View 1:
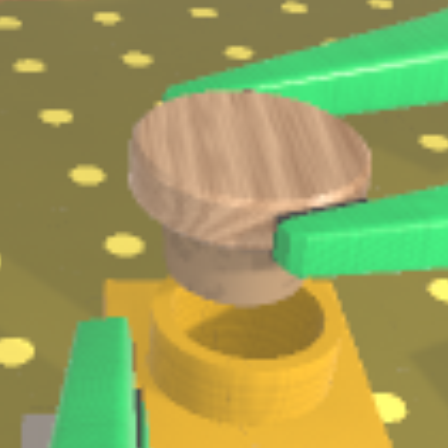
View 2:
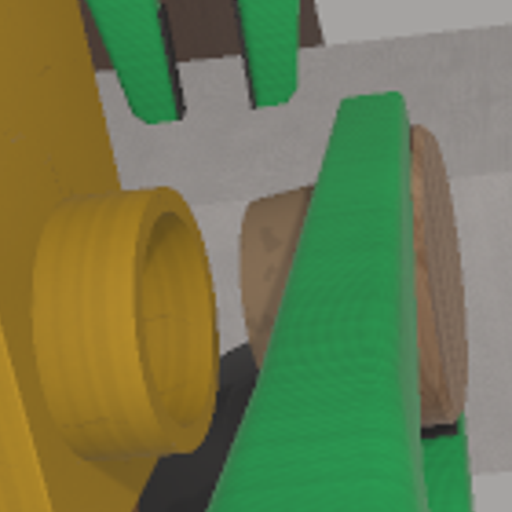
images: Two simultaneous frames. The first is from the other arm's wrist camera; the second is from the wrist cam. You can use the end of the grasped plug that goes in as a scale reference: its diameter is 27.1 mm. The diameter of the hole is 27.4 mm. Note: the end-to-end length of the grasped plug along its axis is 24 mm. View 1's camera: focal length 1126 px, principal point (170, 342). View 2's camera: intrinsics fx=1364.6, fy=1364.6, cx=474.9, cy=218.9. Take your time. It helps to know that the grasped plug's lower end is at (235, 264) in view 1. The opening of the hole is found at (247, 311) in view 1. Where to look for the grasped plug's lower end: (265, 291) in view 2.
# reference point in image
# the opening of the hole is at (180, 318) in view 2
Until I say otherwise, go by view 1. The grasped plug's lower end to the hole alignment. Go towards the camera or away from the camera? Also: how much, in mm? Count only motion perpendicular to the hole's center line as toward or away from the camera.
2 mm away
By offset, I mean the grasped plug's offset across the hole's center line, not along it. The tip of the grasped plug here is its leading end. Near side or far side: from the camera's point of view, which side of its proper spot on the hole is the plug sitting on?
Near side
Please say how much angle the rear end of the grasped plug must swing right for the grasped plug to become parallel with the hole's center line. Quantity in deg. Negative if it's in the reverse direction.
0
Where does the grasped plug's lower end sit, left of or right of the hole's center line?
left
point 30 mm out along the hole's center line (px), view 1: (269, 161)
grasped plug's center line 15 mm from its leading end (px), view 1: (246, 188)
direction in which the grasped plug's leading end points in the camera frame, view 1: [-0.08, 0.78, 0.62]
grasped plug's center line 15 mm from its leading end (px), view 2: (380, 279)
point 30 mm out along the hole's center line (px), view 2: (413, 295)
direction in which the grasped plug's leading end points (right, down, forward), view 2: [-0.99, 0.11, 0.09]
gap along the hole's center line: 11 mm
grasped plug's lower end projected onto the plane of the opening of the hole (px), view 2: (185, 299)
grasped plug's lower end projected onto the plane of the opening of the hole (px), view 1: (228, 314)
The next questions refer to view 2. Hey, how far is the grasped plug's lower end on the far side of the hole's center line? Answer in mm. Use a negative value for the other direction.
3
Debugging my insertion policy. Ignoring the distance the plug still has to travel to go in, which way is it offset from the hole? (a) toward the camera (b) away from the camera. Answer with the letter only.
b
